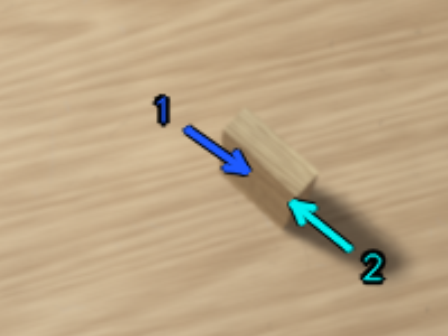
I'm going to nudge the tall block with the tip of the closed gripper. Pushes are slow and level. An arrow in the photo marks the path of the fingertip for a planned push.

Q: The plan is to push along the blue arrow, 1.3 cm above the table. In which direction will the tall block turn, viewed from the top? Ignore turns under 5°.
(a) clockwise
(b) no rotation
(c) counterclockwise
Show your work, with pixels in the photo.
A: The push goes from (187, 129) to (245, 170).
In the photo, it goes mostly right.
The center of mass is at (265, 172). Projected to the push's height, it's at (262, 185).
The push's line passes through the center of mass.
Pushing right, through the center of mass, slides it with almost no turn.
Answer: b
